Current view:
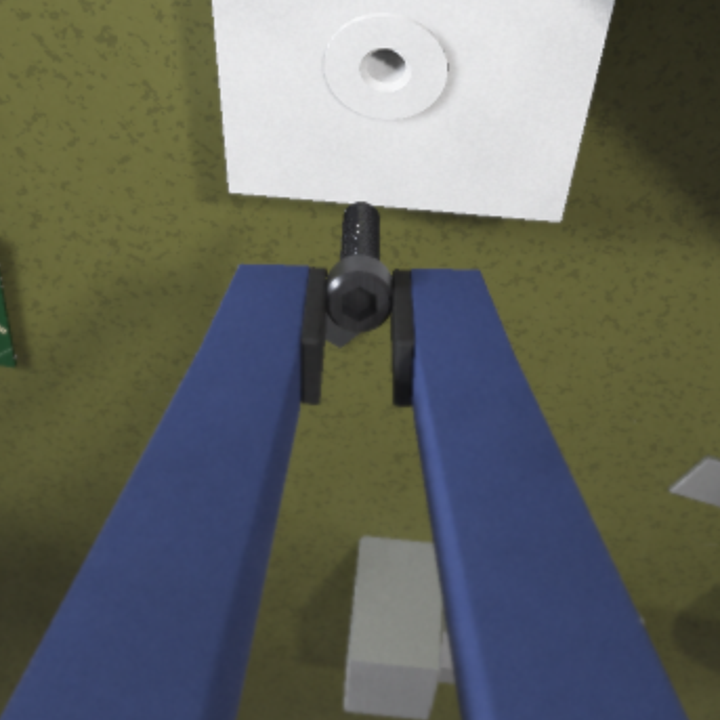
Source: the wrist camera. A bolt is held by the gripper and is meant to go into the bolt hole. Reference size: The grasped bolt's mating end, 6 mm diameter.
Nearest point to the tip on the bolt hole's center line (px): (365, 221)
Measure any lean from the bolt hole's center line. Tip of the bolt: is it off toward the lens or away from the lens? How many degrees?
Away from the lens, 22°
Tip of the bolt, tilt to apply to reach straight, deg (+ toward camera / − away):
22°
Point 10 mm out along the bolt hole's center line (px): (380, 103)
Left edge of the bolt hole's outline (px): (365, 67)
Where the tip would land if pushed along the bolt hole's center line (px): (382, 66)
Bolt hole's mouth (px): (385, 70)
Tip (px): (361, 217)
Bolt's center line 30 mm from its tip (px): (359, 301)
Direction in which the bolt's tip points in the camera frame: [0.00, -0.47, 0.88]
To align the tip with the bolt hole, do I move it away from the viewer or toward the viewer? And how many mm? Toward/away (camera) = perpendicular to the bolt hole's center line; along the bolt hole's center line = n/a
Away, 0.7 mm
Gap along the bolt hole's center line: 40.3 mm
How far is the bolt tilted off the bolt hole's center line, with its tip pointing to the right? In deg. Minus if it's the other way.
-2
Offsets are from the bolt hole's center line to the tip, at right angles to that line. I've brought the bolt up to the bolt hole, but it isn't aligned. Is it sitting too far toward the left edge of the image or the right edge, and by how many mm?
The left edge, 0.7 mm
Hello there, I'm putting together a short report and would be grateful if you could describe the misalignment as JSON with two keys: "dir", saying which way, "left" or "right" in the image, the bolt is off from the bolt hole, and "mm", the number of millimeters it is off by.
{"dir": "left", "mm": 0.7}
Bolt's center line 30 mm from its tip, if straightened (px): (341, 364)
